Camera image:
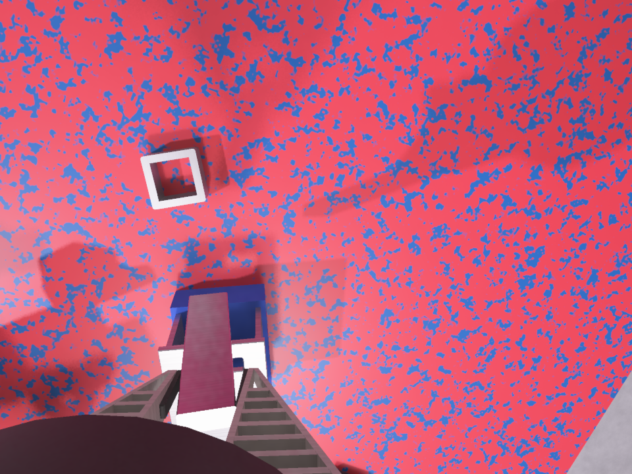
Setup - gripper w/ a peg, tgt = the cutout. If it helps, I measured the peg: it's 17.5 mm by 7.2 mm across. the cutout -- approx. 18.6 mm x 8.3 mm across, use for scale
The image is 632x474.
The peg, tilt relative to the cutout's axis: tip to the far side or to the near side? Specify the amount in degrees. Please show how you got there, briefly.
If it were straight, the peg would be seen about 30° from end-on
It's seen about 25° from end-on
Its rear end leans 30 - 25 = 5° to the near side, so its tip points to the far side
=> 5 degrees to the far side
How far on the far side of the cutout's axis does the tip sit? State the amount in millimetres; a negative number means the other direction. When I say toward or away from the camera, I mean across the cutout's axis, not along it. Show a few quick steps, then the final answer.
Tip at x=209, y=301, cutout at x=225, y=366
Gap along the axis ≈ 4.6 mm
Pushed straight in, it lands at x=209, y=296
Its miss has a component of 68.0 px to the near side
Scale that way ≈ 1.73 px/mm
Offset = 68.0 / 1.73 = 39.3 mm
=> -39.3
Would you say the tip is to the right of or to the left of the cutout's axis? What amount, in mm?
12.1 mm left
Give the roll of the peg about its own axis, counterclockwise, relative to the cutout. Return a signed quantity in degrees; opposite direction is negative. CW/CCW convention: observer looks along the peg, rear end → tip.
-1
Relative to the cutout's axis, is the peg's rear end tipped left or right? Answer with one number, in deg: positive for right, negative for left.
5
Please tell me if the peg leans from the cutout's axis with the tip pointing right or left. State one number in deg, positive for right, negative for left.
-5
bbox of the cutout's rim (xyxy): [205, 357, 244, 374]
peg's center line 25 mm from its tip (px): x=208, y=326
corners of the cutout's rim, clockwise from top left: x=205, y=361, x=242, y=357, x=244, y=370, x=207, y=374
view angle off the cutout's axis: 37 degrees
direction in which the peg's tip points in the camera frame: [-0.21, -0.30, 0.93]
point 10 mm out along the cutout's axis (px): x=223, y=378
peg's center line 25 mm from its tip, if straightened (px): x=203, y=330
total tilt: 7 degrees
